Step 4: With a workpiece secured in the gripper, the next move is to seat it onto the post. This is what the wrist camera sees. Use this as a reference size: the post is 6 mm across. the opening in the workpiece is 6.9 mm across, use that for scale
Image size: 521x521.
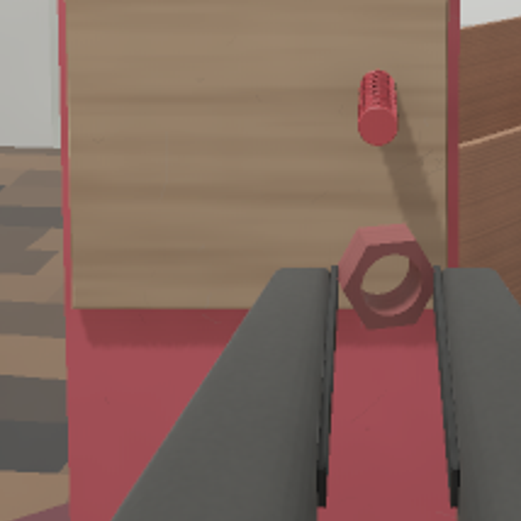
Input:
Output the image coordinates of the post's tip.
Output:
[377, 126]
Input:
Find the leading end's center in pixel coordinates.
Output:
[380, 265]
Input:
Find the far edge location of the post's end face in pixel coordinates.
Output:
[378, 146]
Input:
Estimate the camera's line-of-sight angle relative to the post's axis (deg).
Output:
17°
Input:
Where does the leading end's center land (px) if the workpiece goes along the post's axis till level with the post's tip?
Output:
[380, 178]
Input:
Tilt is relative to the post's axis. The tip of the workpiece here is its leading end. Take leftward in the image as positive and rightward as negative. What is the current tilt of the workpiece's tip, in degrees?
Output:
14°
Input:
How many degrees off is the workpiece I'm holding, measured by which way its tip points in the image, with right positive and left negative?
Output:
-14°
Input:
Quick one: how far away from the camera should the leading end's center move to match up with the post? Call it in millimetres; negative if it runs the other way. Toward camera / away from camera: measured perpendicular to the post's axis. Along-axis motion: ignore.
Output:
-7.7
